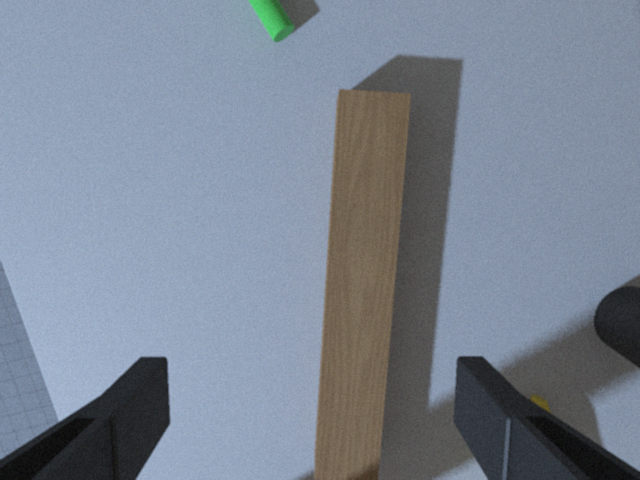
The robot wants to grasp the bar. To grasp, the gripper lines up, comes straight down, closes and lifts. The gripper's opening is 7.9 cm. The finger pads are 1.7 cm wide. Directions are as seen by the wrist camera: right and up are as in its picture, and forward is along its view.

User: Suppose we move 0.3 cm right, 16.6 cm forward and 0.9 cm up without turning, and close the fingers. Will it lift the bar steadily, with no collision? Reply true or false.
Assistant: false

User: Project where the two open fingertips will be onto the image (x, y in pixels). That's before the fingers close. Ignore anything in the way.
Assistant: (265, 286) and (378, 286)

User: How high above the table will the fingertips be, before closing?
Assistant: 0.9 cm

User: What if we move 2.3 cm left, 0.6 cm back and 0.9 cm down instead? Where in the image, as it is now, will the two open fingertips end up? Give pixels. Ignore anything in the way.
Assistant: (72, 432) and (374, 431)

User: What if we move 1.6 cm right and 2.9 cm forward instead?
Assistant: (247, 358) and (472, 358)

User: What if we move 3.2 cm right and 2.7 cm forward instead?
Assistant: (293, 360) and (520, 360)
